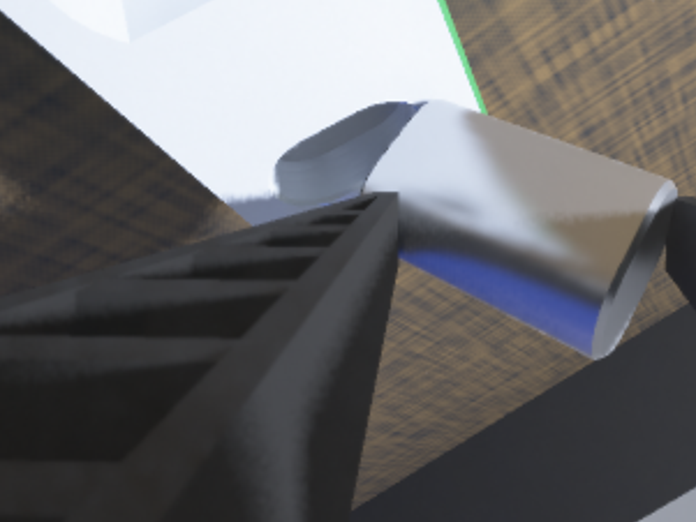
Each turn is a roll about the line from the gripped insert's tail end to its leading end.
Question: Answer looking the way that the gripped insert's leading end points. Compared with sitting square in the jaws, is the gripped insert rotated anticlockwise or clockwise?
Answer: anticlockwise
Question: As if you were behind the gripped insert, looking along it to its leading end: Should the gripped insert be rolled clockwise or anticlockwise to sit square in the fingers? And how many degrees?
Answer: clockwise, 24°
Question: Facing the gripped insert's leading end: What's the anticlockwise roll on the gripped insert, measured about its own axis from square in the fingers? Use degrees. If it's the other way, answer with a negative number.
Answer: -24
